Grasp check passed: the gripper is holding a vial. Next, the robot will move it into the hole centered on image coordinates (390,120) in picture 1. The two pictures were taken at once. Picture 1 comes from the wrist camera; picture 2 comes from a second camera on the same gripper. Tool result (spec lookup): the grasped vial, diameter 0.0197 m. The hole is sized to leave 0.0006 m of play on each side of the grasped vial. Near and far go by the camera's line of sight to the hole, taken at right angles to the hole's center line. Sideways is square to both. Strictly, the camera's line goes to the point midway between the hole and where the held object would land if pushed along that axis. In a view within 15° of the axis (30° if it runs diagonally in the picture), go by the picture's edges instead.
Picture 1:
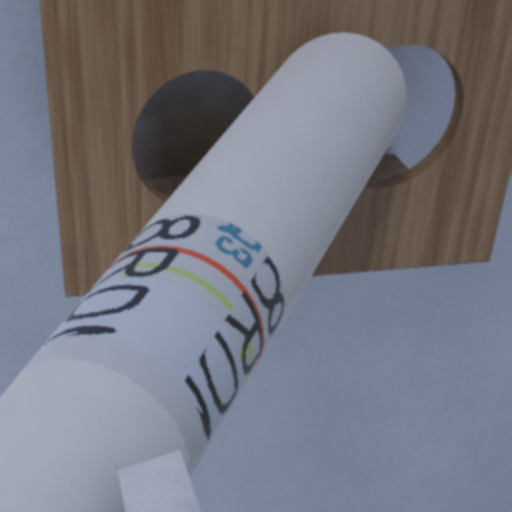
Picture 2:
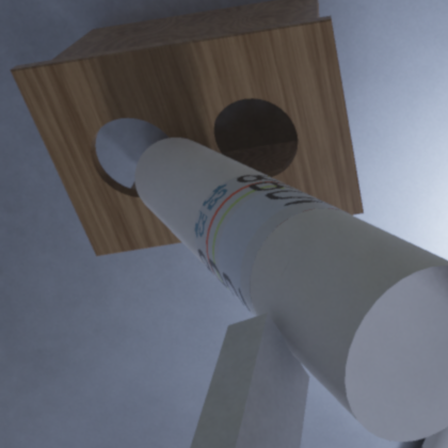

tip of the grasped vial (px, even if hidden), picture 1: (337, 101)
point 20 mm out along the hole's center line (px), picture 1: (430, 156)
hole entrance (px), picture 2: (135, 159)
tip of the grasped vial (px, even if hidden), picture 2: (176, 178)
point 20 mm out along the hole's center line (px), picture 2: (114, 195)
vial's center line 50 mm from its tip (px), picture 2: (244, 225)
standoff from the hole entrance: 4.4 mm
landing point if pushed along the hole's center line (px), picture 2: (179, 170)
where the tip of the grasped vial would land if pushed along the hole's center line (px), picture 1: (331, 95)
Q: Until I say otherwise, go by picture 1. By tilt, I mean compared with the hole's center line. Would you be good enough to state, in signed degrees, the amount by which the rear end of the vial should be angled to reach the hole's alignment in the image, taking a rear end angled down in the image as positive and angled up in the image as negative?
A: -11.4°
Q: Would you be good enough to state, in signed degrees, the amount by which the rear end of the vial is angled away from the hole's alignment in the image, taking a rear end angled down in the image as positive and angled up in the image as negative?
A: +11.4°
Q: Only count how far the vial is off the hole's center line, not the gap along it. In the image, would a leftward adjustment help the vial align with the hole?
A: No
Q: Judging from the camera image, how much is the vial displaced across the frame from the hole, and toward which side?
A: 10.0 mm toward the left
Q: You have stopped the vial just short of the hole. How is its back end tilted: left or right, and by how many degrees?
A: Left, 25.6°
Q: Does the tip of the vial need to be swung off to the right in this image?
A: No.
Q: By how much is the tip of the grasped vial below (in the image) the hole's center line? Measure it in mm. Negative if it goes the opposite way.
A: -3.4
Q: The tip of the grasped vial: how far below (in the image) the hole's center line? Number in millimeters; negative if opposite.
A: -3.4
